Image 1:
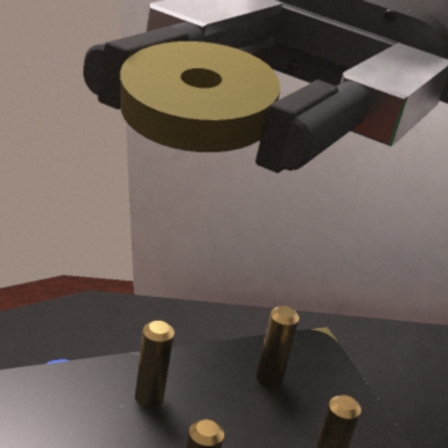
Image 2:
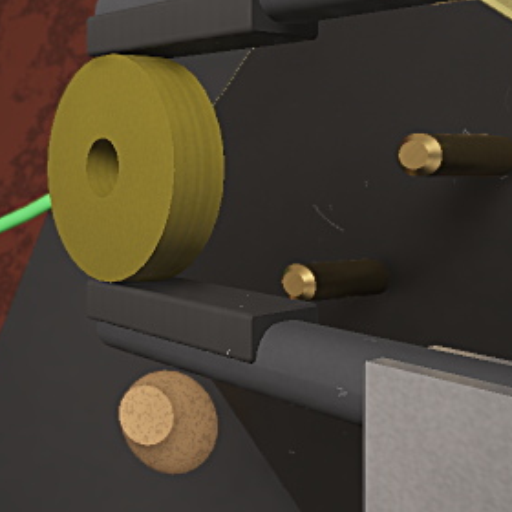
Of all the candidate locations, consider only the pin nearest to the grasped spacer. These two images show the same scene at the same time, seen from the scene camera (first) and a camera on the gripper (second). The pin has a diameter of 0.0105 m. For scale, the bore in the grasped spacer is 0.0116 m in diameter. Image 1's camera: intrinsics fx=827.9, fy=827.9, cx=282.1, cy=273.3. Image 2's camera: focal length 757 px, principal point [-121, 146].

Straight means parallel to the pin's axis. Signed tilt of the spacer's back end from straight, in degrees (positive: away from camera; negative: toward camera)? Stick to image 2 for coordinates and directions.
+8°

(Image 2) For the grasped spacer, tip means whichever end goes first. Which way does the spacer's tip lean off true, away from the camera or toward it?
Toward

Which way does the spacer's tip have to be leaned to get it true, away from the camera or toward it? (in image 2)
Away

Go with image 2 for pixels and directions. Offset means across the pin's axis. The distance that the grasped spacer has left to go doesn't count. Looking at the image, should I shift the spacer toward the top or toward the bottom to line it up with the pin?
Shift it toward the top of the image.
